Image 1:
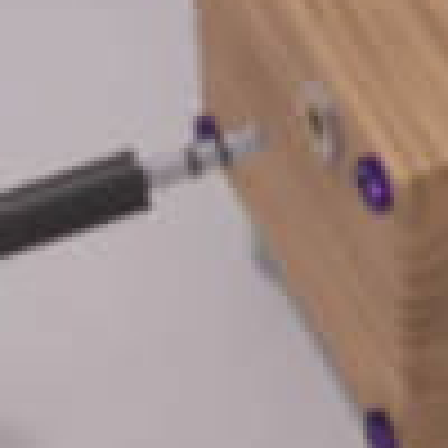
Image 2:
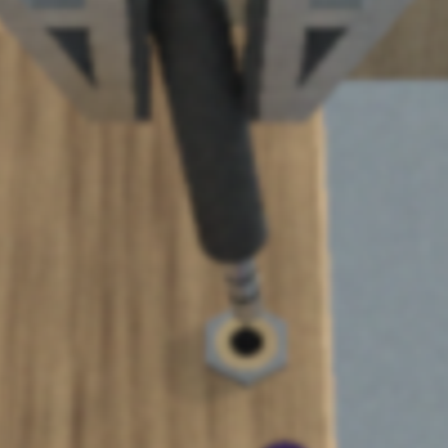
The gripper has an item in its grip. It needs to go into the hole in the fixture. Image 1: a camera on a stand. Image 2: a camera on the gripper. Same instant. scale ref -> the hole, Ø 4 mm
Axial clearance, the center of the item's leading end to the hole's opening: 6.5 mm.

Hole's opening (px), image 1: [315, 122]
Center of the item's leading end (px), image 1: [261, 138]
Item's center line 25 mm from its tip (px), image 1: [48, 210]
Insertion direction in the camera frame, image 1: [0.91, -0.29, 0.28]
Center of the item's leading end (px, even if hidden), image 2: [248, 312]
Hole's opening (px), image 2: [246, 342]
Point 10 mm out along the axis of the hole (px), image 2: [247, 298]
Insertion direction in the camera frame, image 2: [0.01, 0.53, 0.85]
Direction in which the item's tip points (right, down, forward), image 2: [0.13, 0.61, 0.78]
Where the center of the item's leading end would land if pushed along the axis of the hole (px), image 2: [247, 340]
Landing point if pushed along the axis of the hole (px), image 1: [315, 121]

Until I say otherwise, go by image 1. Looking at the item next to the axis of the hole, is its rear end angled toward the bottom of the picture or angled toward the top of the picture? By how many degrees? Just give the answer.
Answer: Down, 1°

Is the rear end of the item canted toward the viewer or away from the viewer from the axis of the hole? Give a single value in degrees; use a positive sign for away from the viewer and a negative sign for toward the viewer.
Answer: +9

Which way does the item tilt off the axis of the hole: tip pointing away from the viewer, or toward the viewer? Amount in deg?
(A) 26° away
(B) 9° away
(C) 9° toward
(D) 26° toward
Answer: C
